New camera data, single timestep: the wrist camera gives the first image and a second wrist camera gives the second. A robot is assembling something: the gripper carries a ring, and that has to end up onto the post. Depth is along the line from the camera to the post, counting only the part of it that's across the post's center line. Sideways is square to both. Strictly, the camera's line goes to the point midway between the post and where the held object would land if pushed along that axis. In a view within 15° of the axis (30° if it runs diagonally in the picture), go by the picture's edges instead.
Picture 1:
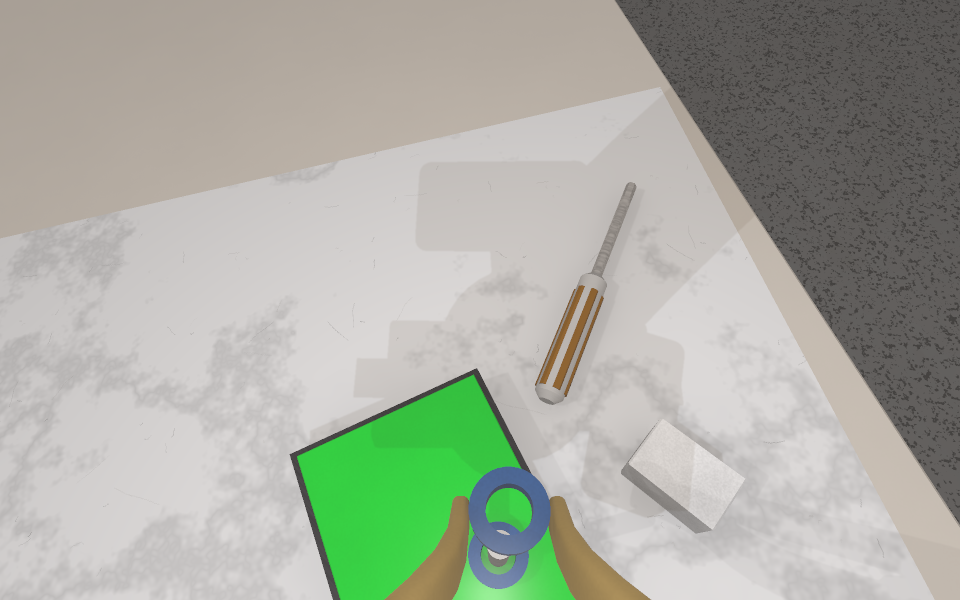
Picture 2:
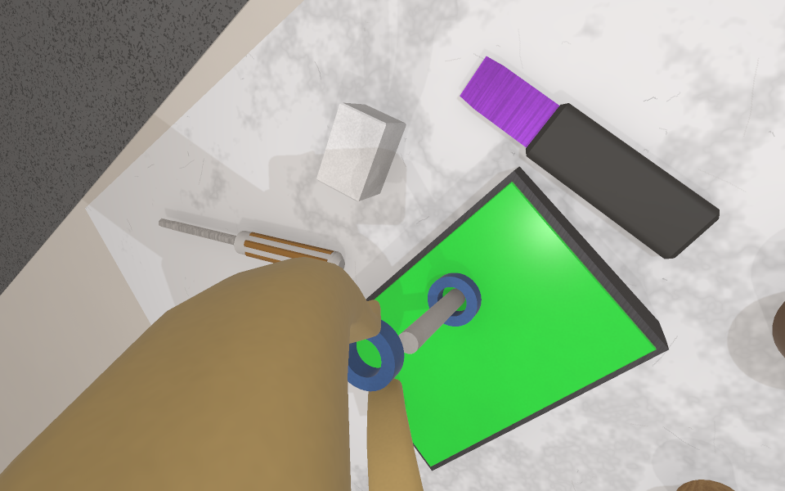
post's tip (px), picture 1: (500, 544)
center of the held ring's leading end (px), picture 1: (508, 512)
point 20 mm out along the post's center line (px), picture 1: (501, 537)
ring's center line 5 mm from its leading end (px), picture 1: (509, 509)
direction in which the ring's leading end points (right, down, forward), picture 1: [0.02, 0.49, 0.87]
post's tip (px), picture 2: (407, 342)
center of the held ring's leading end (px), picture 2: (373, 348)
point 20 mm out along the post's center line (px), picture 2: (377, 371)
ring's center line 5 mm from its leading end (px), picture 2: (365, 355)
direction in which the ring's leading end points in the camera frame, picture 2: [0.45, -0.19, 0.87]
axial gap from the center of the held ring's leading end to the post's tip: 8.5 mm
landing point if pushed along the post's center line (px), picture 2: (386, 338)
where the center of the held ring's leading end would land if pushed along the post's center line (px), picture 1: (507, 516)
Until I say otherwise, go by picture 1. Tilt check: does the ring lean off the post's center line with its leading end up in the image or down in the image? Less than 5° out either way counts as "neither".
neither
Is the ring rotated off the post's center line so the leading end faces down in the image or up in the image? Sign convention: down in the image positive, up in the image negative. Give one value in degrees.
0
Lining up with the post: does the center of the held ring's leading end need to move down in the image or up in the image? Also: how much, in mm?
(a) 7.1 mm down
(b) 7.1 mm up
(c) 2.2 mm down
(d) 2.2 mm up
a
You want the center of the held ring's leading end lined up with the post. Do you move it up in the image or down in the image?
down
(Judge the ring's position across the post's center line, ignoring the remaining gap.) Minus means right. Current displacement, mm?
-2.3 mm
